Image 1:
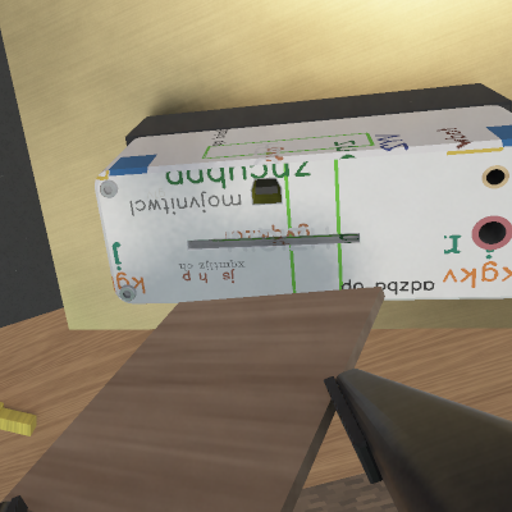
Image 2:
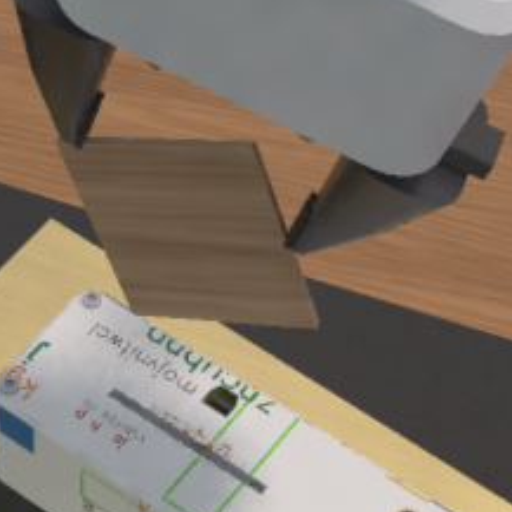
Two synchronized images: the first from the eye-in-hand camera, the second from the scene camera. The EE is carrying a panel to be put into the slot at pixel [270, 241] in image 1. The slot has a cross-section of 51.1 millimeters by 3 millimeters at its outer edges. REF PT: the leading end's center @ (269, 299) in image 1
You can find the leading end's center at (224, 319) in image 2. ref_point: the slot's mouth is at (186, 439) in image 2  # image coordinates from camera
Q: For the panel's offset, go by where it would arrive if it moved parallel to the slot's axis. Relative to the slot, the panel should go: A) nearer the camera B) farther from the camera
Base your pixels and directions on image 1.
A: B
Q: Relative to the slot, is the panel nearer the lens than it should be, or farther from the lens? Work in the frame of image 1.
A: Nearer
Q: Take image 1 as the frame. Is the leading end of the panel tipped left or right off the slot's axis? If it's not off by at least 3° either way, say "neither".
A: Right
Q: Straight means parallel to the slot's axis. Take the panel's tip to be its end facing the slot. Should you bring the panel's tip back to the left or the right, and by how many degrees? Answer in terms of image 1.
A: The left, 20°
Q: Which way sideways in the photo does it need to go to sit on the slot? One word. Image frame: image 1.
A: left
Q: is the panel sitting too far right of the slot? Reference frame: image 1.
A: yes
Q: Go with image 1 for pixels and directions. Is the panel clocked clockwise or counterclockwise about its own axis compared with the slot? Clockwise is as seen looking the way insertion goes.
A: Counterclockwise
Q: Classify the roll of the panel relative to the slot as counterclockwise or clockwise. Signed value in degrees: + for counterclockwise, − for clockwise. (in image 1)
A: 17
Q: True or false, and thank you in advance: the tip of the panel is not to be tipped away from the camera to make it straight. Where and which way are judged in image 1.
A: False
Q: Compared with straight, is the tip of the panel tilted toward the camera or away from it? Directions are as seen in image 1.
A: The tip is tilted 9° toward the camera.
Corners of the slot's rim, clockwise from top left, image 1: (187, 240), (359, 233), (359, 242), (188, 249)
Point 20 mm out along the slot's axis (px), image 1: (267, 272)
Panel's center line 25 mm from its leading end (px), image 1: (217, 373)
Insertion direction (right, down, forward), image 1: [0.22, -0.36, 0.91]
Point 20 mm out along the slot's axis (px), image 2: (191, 398)
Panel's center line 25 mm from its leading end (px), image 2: (196, 249)
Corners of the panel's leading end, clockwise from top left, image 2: (136, 309), (319, 322), (317, 329), (133, 315)
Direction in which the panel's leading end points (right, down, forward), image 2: [0.32, 0.61, 0.72]
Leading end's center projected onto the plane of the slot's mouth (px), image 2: (211, 423)
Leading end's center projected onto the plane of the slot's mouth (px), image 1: (275, 216)
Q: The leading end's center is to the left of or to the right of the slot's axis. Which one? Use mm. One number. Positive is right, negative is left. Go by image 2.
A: 6.0
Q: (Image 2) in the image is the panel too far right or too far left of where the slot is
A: too far right
